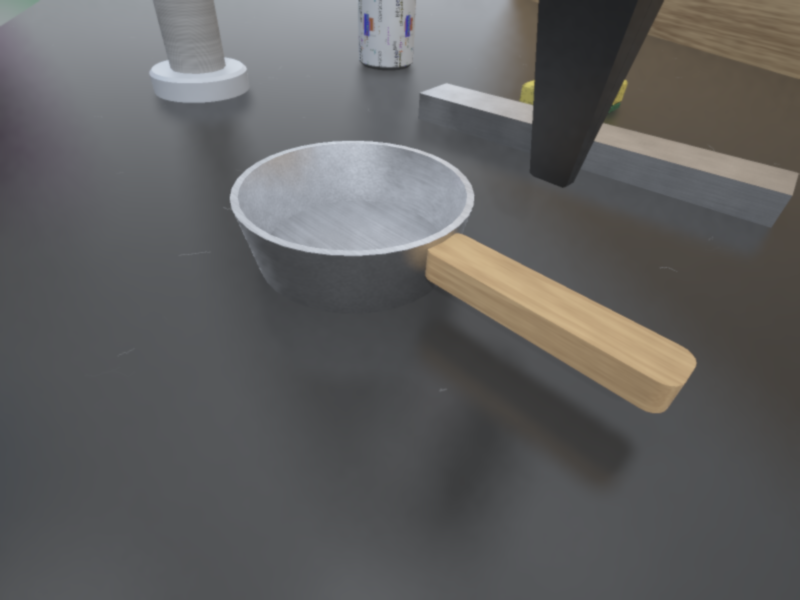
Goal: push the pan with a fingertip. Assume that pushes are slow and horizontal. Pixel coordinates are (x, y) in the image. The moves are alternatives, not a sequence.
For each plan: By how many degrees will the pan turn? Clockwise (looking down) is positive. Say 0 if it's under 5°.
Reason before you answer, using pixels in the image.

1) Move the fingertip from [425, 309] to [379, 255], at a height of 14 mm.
Center of mass: [367, 235]
Looking along the push, its line passes 3 mm left of the center of mass.
That leaves almost no lever to turn it.
Answer: 0

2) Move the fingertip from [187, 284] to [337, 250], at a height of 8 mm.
Center of mass: [367, 235]
Looking along the push, its line passes 2 mm left of the center of mass.
That leaves almost no lever to turn it.
Answer: 0

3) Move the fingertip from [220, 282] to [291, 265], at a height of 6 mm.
Center of mass: [367, 235]
The line of the push goes through the center of mass.
That leaves almost no lever to turn it.
Answer: 0
